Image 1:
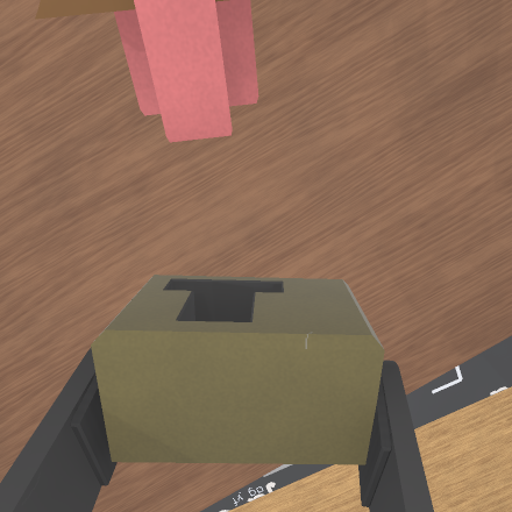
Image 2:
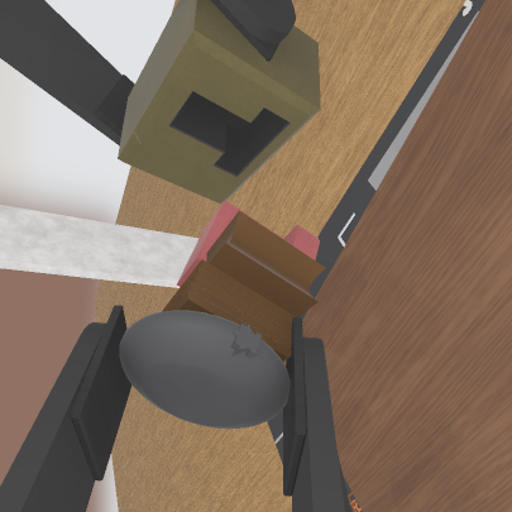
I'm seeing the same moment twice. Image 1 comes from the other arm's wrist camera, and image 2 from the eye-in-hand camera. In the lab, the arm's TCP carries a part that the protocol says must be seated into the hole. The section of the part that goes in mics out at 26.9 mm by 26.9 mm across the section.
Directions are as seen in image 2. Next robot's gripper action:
Tilt the part's tail end 13.9° right and 15.6° away from the camera, pivoting on its leading end. Roll it 5.9° clockwise, as seen from its tail end. Move the part 11 mm left and 1 mm toward the camera. Then push it straight in.
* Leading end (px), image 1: [200, 118]
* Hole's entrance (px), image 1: [221, 297]
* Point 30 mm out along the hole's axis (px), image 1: [217, 158]
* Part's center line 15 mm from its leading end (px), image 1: [185, 33]
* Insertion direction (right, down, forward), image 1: [-0.03, 0.90, 0.43]
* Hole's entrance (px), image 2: [223, 131]
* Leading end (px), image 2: [254, 239]
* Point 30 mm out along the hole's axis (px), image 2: [217, 212]
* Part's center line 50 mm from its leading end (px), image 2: [198, 386]
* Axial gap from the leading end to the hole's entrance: 38 mm
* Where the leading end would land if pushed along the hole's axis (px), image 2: [257, 137]
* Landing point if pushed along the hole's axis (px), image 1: [208, 285]
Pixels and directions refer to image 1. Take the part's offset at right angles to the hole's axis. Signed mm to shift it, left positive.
-3 mm
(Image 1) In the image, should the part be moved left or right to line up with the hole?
Right
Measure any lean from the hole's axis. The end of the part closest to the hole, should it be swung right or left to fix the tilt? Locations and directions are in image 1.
It should be swung left.
